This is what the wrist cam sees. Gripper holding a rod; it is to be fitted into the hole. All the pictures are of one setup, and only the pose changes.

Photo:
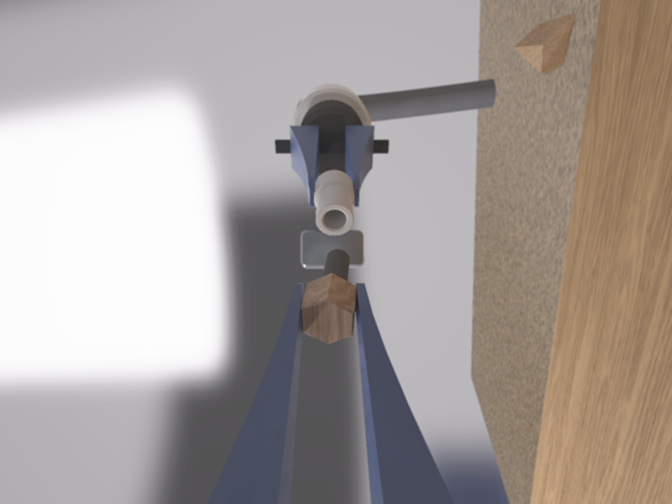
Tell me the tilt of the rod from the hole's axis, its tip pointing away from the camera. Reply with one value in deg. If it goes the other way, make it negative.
+5.7
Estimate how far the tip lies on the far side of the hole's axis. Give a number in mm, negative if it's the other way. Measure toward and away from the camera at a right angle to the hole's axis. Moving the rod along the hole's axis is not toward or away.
-1
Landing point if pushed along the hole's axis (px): x=336, y=218

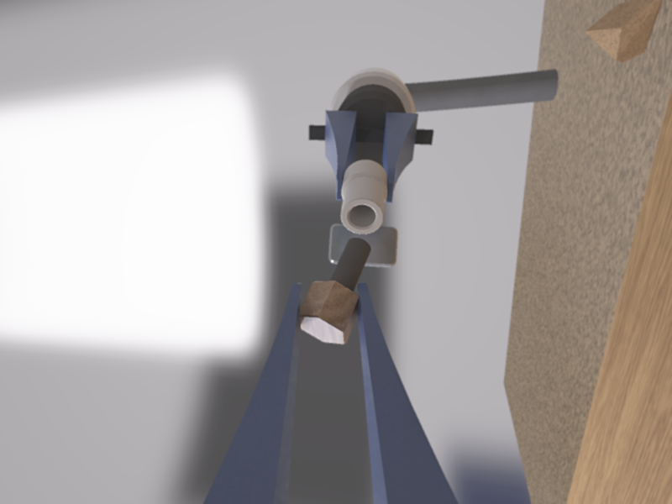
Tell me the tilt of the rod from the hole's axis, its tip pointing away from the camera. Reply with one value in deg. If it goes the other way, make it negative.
-15.5
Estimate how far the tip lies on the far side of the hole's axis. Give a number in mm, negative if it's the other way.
+2
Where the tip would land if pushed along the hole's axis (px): x=362, y=222

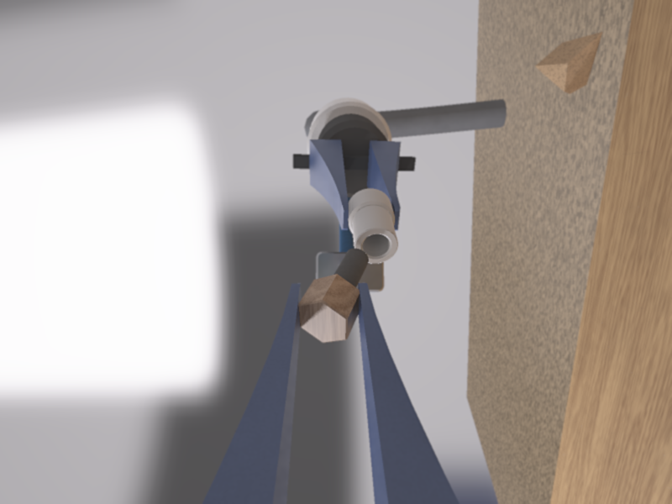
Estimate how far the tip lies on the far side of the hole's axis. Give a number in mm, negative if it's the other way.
+1
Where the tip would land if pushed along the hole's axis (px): x=357, y=250

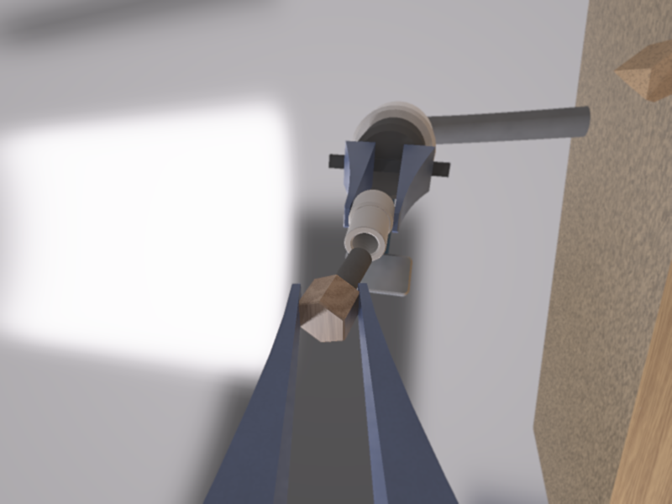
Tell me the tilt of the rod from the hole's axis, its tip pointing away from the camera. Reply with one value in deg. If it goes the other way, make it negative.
-4.3
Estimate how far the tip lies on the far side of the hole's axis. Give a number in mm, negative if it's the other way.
-2
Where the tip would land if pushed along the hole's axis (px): x=365, y=241

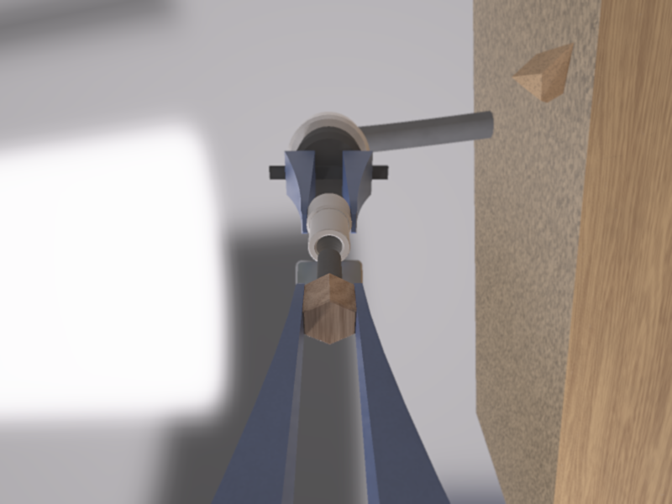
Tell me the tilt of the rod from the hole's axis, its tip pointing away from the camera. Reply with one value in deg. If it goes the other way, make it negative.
0.0
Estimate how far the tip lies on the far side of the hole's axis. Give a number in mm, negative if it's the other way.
0
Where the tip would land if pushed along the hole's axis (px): x=329, y=247

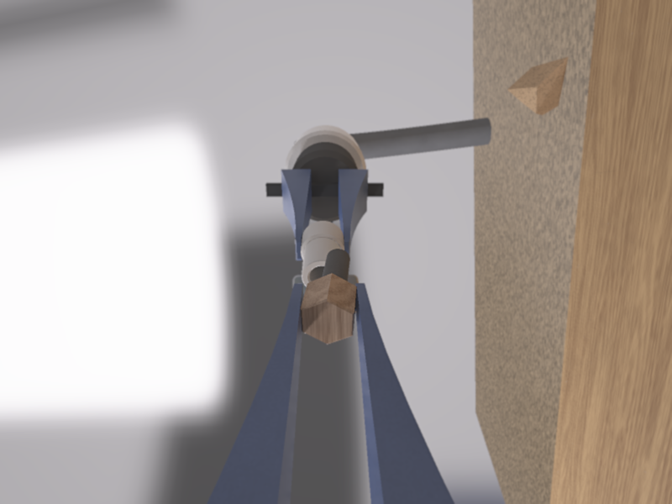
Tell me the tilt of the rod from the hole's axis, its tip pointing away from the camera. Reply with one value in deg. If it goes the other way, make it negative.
+0.1
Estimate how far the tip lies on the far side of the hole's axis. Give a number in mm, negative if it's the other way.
-13
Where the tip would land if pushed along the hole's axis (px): x=338, y=251

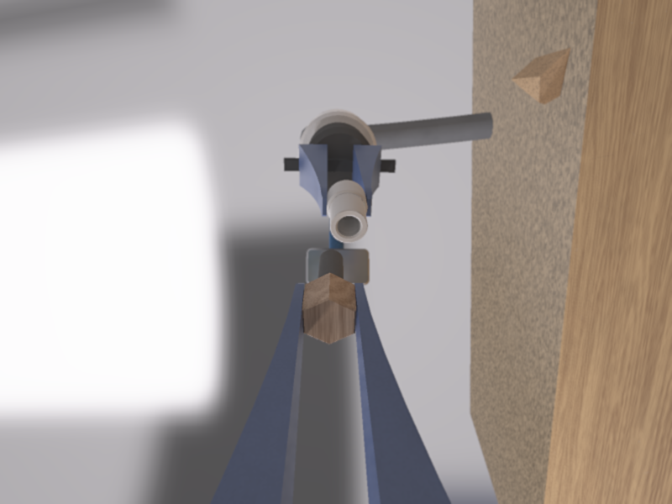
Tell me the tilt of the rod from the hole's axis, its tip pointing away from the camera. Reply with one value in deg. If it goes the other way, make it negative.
+1.8
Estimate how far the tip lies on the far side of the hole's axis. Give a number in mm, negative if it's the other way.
-1
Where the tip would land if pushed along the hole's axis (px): x=330, y=225

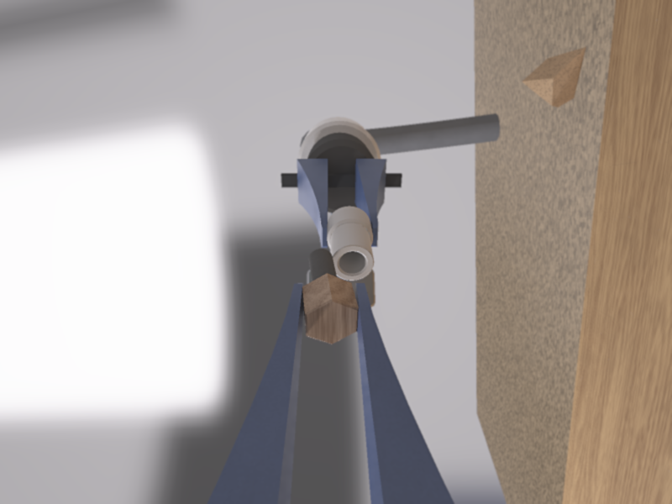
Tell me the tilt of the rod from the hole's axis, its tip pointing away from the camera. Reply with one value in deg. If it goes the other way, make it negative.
-0.5
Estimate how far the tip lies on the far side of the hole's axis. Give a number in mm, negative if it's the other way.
-4
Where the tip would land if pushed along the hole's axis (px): x=320, y=256
